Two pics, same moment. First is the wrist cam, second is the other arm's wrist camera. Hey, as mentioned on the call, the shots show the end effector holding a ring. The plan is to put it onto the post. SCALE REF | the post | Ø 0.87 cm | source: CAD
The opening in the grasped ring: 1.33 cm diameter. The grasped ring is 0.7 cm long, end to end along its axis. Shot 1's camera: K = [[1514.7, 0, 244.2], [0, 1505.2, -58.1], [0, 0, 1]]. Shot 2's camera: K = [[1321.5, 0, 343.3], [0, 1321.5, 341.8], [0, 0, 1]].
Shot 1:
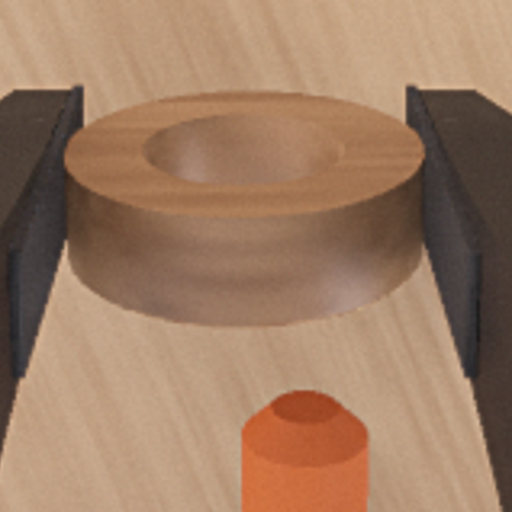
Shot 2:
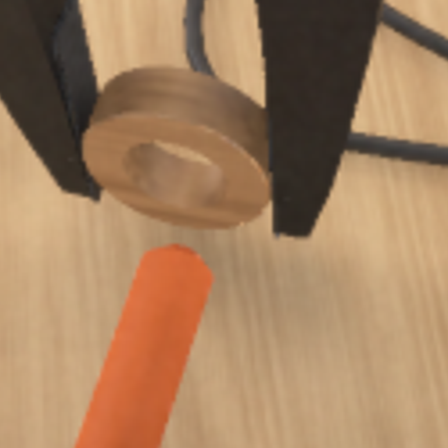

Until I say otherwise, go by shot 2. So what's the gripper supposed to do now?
Shift the ring 3.8 mm to the right and 1.6 mm nearer to the camera. Then push it straight on.
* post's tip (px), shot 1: (305, 406)
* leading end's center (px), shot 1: (245, 248)
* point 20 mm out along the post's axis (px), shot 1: (307, 125)
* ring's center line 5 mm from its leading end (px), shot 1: (244, 178)
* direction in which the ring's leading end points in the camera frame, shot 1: [0.01, 0.98, 0.22]
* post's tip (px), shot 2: (181, 255)
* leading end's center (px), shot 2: (175, 176)
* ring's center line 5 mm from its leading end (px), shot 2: (185, 143)
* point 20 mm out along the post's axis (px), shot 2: (226, 123)
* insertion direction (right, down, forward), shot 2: [-0.22, 0.85, -0.48]
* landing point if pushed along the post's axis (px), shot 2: (148, 251)
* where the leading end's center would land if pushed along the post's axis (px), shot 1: (245, 402)

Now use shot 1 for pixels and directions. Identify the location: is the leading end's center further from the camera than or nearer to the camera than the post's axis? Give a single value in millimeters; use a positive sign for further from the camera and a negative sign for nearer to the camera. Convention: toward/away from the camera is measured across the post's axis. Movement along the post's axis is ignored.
0.5

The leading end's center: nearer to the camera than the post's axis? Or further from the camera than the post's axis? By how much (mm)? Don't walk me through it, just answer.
further, 0.5 mm
